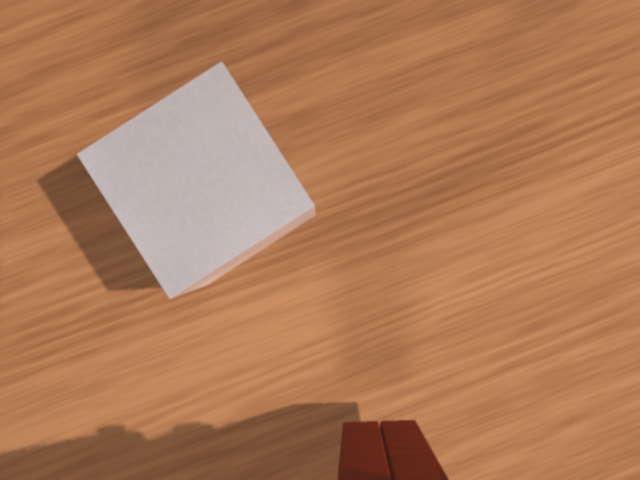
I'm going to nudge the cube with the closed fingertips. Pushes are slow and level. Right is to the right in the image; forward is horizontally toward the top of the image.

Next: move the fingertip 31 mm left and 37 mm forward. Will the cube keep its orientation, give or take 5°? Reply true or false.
false
